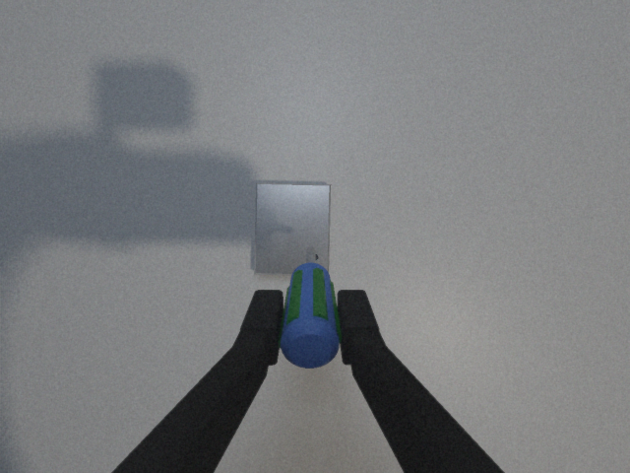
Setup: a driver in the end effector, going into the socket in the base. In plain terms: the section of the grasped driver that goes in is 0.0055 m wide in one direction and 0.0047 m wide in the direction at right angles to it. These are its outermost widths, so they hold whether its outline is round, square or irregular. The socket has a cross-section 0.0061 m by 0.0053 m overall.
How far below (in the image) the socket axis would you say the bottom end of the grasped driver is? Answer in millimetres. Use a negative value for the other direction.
-7.5
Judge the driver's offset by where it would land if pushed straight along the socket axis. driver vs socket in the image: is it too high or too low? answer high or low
high
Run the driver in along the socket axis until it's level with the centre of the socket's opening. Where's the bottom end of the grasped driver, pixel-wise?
(311, 247)
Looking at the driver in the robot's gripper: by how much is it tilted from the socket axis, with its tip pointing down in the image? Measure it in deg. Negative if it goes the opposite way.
-17.3
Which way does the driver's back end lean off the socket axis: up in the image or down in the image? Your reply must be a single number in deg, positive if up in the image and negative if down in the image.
-17.3
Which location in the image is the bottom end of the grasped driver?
(310, 250)
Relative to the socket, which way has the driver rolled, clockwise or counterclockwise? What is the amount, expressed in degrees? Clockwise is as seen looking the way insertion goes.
Hard to tell from this view: somewhere between 10.0° clockwise and 22.0° counterclockwise. A closer look or another angle would help.
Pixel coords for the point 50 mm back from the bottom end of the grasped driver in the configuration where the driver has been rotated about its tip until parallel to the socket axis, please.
(309, 257)
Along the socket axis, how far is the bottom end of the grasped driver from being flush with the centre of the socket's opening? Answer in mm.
Unclear when looking along the axis: about 24 to 45 mm. A look from the side would settle it.
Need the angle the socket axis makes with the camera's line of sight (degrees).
5.1°
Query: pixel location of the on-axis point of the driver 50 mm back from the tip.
(310, 289)
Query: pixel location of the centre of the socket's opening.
(314, 257)
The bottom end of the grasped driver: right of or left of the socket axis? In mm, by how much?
left, 2.3 mm
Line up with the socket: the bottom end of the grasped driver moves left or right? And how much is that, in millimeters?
right, 2.3 mm
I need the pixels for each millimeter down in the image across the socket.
1.4
